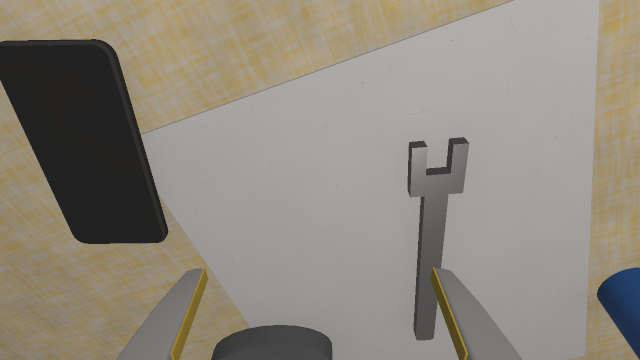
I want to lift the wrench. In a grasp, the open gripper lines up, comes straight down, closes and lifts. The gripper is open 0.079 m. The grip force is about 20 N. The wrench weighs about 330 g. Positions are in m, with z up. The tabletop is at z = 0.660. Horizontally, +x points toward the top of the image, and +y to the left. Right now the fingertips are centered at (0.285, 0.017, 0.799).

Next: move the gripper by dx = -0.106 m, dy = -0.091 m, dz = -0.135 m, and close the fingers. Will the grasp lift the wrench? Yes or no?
Yes
